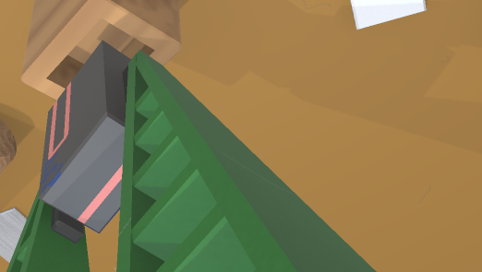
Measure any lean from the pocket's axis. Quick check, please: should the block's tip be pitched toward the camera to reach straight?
Yes

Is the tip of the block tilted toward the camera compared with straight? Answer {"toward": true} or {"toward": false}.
{"toward": false}

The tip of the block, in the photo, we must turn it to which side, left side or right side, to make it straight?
right

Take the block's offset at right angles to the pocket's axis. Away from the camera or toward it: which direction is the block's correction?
Toward the camera.
